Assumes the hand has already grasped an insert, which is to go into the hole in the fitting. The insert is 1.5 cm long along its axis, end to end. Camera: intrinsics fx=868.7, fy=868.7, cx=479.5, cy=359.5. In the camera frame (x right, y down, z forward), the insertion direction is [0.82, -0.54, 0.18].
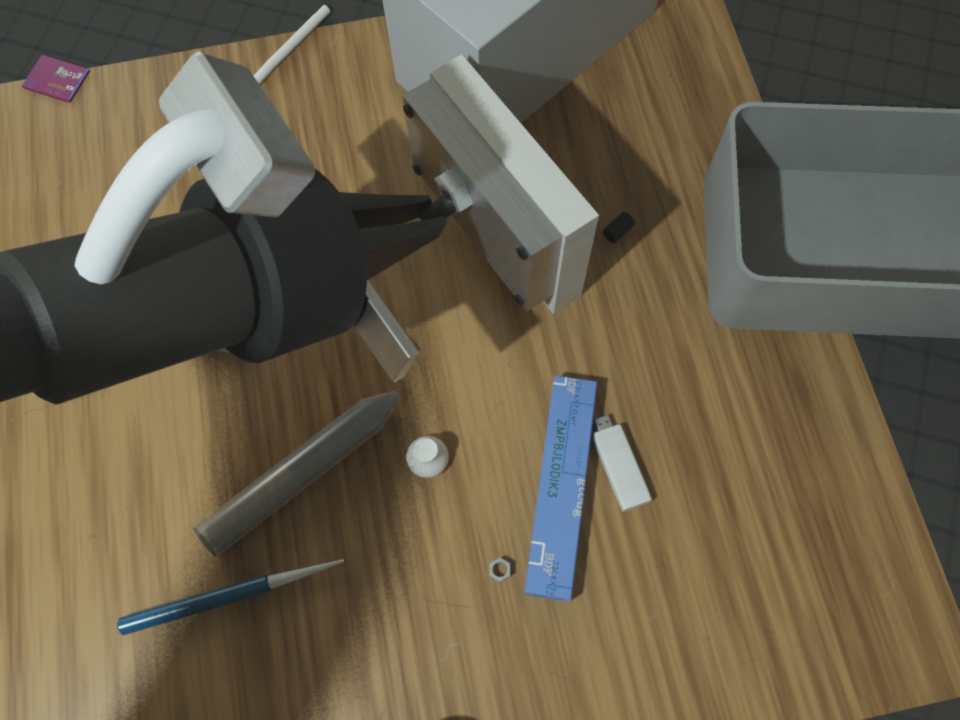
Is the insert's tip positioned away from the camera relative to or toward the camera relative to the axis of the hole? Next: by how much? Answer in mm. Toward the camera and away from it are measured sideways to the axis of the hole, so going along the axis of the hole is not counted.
toward, 0.3 mm
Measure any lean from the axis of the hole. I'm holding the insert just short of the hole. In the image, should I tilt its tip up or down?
Down
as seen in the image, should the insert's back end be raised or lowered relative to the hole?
it should be raised.
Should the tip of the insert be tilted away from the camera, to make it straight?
Yes
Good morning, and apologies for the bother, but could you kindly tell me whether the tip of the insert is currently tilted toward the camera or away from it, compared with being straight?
Toward
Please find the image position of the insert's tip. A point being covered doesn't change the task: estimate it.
[449, 203]
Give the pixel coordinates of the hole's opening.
[446, 195]
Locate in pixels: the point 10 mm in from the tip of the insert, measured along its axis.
[432, 216]
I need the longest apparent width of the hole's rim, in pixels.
22 px
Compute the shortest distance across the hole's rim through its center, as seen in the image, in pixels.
5 px
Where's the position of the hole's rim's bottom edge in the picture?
[452, 204]
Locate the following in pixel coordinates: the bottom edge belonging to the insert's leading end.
[455, 211]
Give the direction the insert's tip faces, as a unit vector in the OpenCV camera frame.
[0.79, -0.61, 0.00]
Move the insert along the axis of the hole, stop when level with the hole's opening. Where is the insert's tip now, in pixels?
[451, 202]
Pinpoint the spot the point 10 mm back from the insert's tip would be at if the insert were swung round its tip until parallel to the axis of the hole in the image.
[431, 214]
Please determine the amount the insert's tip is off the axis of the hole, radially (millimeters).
3.8 mm
